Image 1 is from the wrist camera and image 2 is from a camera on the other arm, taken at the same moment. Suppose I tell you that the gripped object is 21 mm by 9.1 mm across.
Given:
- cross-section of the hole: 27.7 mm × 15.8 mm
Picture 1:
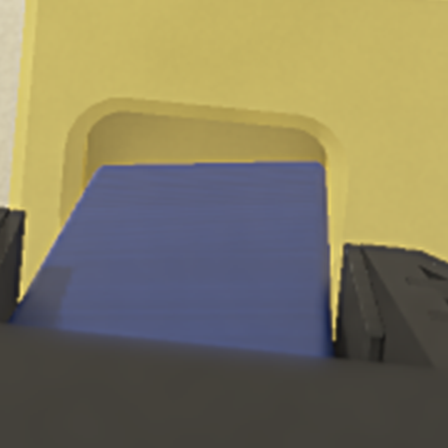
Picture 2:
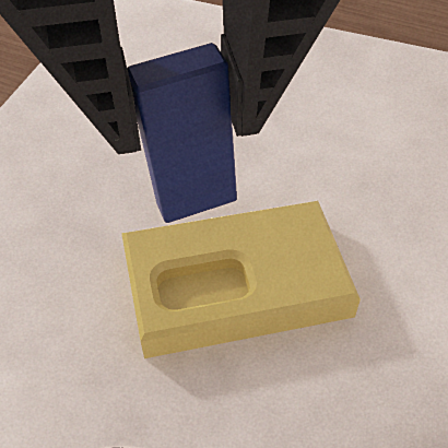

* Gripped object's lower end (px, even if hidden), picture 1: (211, 209)
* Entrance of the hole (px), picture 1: (203, 193)
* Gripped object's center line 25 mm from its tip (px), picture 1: (185, 315)
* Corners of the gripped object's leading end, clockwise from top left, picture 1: (104, 172), (316, 167), (319, 247), (109, 250)
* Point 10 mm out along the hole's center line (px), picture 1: (201, 219)
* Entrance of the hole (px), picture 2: (202, 279)
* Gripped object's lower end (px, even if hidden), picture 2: (197, 202)
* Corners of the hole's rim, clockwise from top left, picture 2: (153, 267), (241, 252), (253, 291), (162, 308)
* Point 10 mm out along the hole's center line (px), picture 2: (201, 258)
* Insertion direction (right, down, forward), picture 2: [-0.01, 0.56, 0.83]
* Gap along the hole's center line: 27 mm
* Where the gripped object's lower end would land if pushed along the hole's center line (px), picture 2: (200, 264)
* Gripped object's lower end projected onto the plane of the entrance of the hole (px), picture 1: (213, 141)
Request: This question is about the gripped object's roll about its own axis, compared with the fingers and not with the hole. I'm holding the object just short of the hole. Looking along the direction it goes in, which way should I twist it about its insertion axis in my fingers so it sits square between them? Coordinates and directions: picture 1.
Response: Clockwise
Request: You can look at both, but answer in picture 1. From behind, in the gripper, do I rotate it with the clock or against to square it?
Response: with
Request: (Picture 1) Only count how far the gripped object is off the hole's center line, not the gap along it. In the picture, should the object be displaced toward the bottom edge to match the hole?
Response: Yes
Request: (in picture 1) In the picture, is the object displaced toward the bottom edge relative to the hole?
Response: No
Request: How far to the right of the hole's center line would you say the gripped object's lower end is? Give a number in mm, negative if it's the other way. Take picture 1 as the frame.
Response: +1
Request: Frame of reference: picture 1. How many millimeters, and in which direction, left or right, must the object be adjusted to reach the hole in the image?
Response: 1 mm, left
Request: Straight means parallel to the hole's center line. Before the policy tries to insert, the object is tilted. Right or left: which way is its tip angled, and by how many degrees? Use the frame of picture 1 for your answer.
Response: Right, 4 degrees
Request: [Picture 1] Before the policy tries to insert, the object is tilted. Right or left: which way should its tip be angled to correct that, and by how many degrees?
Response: Left, 4 degrees
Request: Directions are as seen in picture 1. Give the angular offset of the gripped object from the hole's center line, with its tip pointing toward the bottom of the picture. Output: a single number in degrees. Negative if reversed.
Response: -1
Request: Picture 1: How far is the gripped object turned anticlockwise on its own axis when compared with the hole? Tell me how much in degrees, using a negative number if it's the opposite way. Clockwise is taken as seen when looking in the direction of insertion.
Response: +8
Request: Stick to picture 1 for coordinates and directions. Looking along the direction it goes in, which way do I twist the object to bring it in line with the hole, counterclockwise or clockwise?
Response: Twist it 8° clockwise.
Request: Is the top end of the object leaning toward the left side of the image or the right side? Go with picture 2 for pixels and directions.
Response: Left side
